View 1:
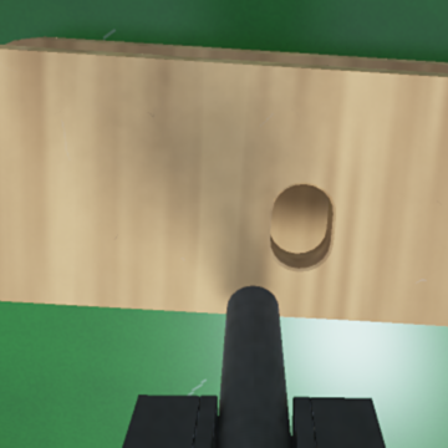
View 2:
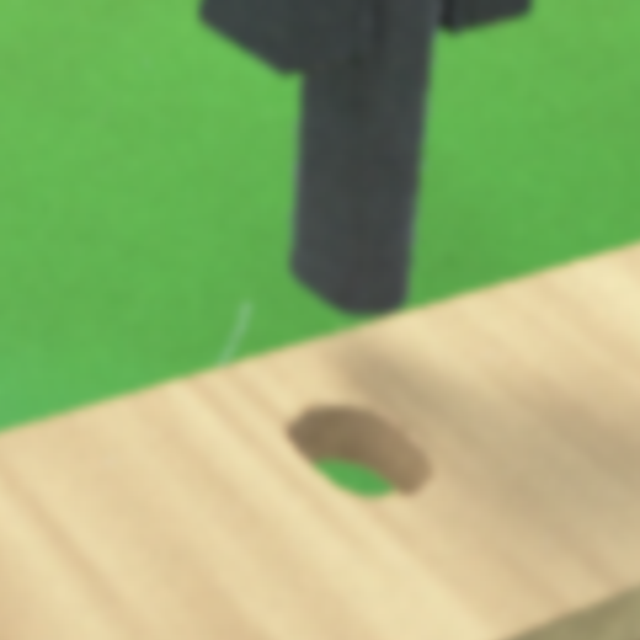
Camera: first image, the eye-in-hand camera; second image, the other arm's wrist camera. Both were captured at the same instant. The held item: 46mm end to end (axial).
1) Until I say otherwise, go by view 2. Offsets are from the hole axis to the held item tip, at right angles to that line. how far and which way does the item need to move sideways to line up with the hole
2.5 mm right

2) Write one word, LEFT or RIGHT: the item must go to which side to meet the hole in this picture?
RIGHT

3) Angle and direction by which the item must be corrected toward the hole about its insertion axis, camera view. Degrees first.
3° clockwise

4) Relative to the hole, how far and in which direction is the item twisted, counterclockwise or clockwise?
It's twisted 3° counterclockwise.

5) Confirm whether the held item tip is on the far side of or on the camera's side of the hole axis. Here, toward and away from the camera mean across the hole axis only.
far side

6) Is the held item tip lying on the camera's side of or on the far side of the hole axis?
far side
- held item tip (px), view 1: [252, 323]
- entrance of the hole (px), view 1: [301, 227]
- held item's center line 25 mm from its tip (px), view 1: [253, 434]
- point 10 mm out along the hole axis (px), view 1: [306, 252]
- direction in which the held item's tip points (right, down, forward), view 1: [-0.02, -0.24, 0.97]
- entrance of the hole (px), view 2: [359, 447]
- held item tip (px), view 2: [348, 281]
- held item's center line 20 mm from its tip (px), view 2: [364, 82]
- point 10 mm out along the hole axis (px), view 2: [370, 351]
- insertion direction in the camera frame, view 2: [-0.05, 0.83, 0.55]
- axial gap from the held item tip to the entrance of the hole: 7.7 mm
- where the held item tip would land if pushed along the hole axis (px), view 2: [341, 352]
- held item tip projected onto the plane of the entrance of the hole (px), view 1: [253, 300]

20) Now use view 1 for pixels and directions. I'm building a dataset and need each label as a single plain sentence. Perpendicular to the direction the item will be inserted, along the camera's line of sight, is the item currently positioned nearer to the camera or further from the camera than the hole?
It is positioned further from the camera.
